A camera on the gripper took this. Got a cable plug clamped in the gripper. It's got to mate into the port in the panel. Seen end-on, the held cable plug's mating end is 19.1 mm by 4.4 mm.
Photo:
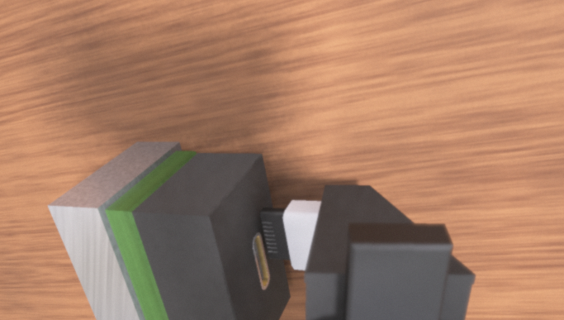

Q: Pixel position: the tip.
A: (266, 233)

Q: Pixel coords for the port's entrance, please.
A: (261, 261)

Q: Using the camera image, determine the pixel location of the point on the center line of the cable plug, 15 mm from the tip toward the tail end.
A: (308, 235)

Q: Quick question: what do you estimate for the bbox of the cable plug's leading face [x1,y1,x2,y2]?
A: [259, 207, 272, 258]

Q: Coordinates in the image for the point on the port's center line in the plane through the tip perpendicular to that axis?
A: (266, 262)

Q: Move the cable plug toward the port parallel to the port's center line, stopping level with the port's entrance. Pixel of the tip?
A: (261, 233)

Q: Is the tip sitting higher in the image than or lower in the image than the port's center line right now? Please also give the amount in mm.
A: higher, 9.5 mm

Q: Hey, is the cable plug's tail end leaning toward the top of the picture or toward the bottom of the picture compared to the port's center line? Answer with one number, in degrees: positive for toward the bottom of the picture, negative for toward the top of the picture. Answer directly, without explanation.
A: 0

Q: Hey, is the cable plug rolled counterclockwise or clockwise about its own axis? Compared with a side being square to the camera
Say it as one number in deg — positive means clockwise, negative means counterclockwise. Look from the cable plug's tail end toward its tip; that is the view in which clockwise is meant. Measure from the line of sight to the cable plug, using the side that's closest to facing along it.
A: -34
